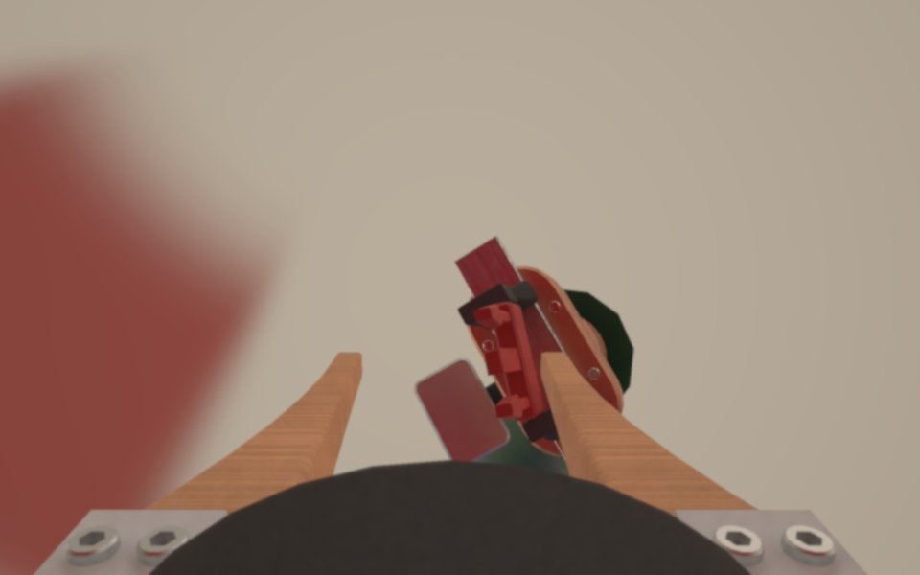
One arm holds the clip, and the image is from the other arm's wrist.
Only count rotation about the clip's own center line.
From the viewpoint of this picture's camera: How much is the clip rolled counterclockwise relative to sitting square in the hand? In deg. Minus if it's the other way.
-17
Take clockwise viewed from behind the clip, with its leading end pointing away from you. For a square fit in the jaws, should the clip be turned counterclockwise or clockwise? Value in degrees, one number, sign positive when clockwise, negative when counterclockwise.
17
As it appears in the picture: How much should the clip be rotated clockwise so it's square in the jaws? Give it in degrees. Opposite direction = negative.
-17
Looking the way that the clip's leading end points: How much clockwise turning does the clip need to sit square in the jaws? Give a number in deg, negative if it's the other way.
17
